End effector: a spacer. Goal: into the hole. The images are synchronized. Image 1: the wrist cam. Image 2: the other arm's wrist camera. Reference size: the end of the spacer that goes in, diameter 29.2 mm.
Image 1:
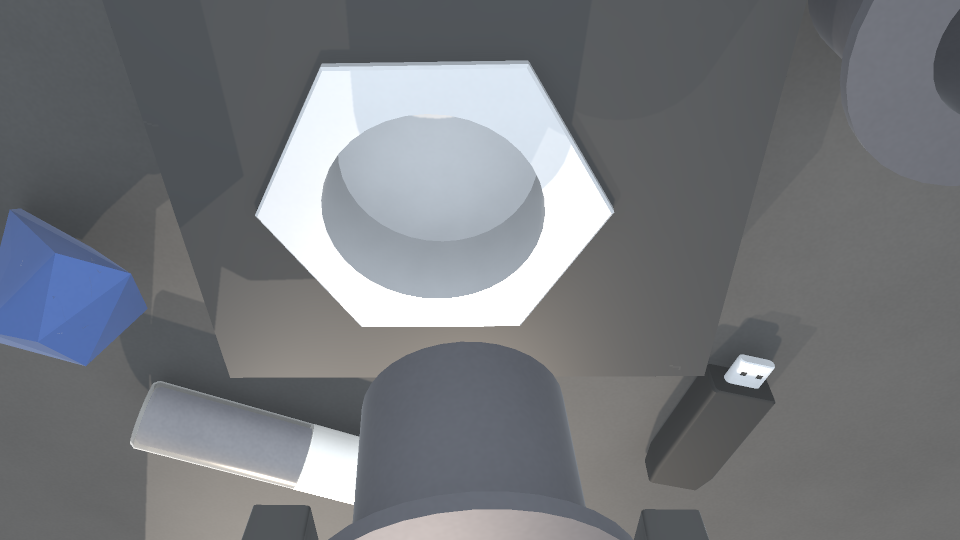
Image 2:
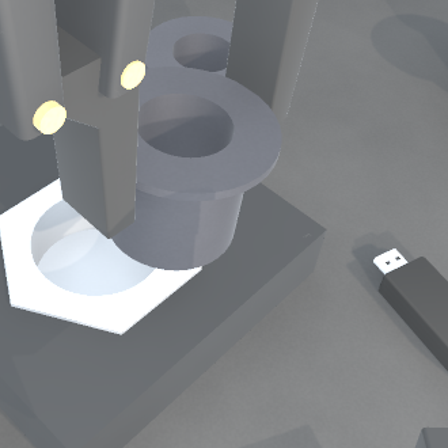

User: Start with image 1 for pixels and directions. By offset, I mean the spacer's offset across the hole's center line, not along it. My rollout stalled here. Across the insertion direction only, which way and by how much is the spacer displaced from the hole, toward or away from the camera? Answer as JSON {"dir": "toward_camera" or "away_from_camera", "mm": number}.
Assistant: {"dir": "away_from_camera", "mm": 19.4}
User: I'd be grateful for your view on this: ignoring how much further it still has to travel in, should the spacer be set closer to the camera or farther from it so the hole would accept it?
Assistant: closer
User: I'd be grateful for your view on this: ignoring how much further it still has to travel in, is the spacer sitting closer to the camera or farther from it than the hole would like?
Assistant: farther
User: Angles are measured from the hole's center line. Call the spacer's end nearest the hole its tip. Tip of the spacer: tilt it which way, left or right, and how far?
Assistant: 4° to the right
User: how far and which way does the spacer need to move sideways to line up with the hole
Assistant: 6.0 mm left
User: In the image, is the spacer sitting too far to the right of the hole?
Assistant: Yes
